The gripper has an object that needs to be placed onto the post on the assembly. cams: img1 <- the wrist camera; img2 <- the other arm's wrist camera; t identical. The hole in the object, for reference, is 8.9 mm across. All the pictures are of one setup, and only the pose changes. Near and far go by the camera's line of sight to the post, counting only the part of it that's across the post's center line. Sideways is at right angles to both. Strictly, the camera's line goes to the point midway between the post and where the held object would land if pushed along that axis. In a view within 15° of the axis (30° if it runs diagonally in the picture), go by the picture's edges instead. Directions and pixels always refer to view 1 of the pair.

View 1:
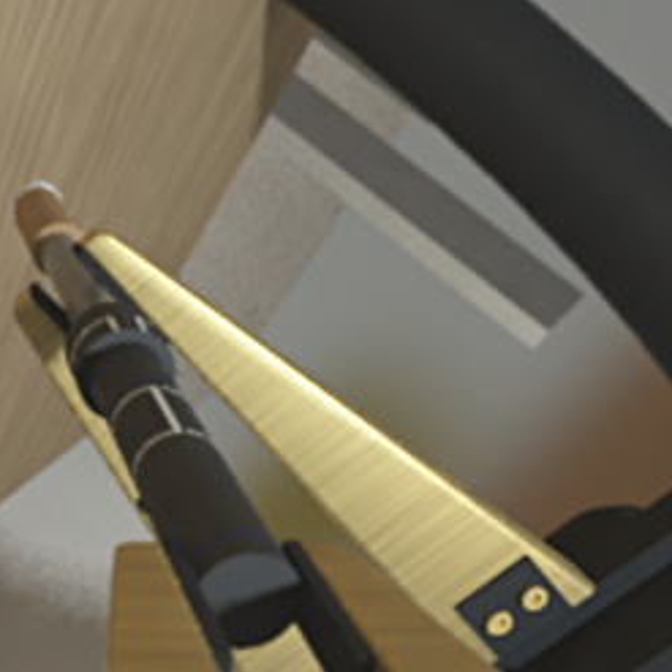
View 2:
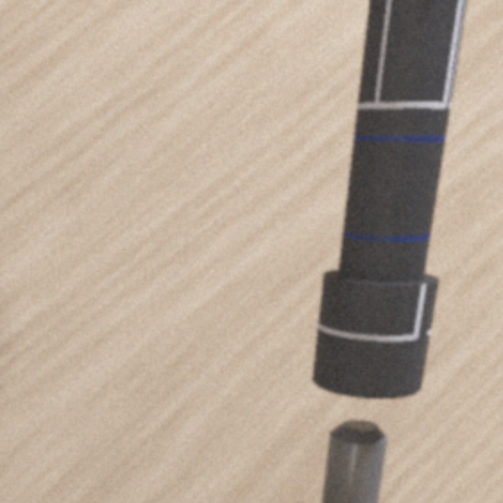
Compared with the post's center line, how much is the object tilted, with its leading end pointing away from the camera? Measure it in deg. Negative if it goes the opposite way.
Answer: 0

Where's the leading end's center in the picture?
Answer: (110, 346)

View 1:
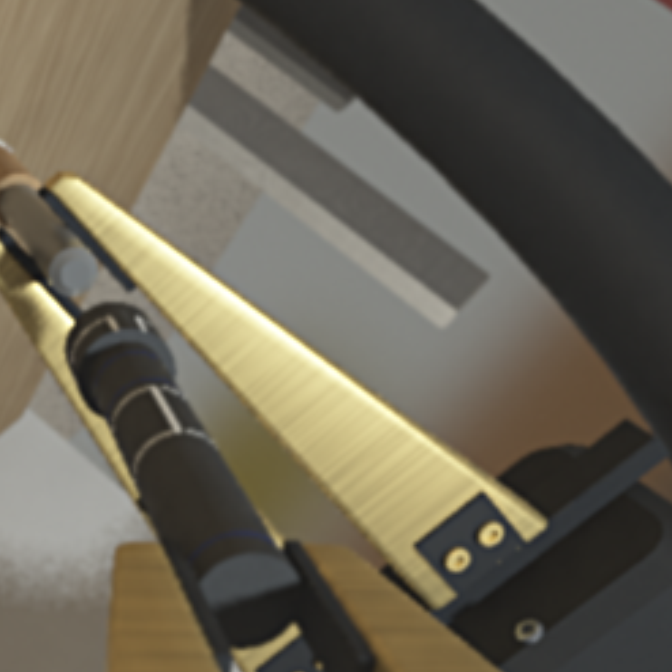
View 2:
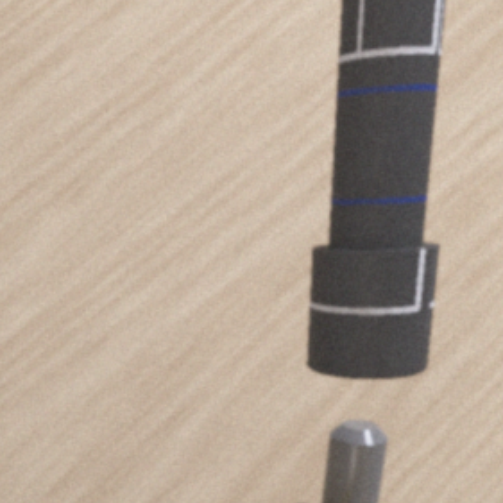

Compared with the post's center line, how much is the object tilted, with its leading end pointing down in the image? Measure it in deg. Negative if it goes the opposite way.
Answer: 0

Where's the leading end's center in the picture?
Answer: (110, 346)
